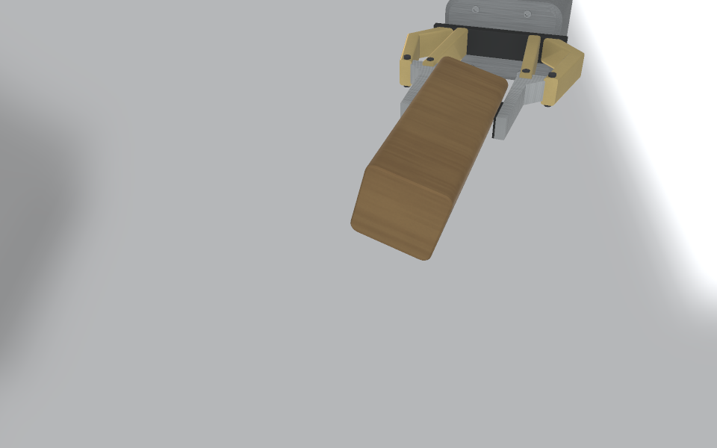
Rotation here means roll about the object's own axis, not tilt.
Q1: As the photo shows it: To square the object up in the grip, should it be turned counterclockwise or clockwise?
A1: counterclockwise

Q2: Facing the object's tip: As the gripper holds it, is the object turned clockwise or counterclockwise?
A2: clockwise

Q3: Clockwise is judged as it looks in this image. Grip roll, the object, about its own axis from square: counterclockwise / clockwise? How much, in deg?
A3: 16° clockwise

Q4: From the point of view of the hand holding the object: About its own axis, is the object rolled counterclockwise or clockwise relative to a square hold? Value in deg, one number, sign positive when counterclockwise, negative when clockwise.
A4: 16
